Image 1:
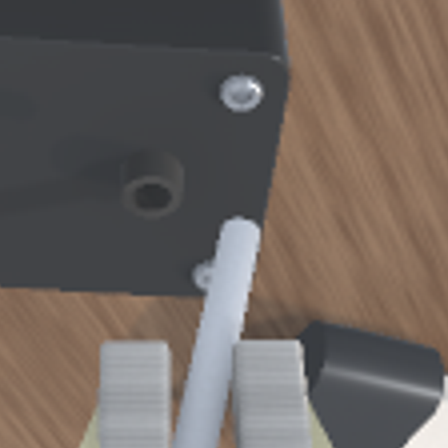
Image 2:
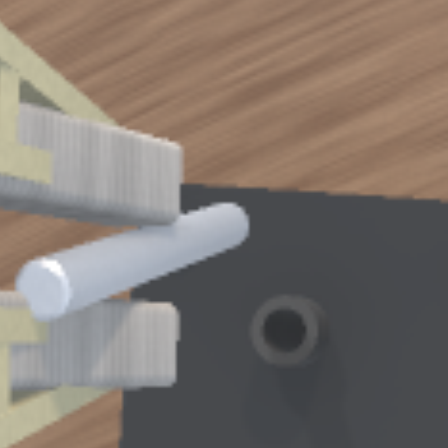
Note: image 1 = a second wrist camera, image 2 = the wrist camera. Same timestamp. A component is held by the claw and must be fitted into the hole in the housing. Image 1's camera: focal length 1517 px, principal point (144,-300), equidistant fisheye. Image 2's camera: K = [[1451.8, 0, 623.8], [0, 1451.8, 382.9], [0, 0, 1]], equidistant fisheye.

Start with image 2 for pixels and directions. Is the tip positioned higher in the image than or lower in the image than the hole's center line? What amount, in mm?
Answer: Higher, 9.2 mm
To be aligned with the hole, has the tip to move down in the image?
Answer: Yes
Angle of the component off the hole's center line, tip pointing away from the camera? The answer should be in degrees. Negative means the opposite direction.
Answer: 3
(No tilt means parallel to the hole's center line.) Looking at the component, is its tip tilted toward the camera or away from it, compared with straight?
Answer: away
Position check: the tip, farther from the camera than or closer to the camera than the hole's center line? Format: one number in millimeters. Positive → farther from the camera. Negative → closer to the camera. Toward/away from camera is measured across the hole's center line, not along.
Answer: 4.8
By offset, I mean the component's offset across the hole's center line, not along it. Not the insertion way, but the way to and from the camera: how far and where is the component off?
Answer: 4.8 mm too far from the camera
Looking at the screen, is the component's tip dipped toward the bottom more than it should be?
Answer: No
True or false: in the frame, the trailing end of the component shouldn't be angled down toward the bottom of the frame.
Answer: True
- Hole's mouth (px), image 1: (151,197)
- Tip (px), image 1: (241,229)
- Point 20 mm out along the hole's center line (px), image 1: (152,330)
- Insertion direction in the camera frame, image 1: [0.00, -0.46, 0.89]
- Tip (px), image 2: (228,224)
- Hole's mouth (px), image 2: (284,330)
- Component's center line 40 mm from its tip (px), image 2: (50,287)
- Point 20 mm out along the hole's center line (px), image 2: (214,325)
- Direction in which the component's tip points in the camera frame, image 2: [0.05, -0.21, 0.98]
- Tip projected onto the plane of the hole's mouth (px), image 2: (255,232)
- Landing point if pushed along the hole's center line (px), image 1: (238,177)
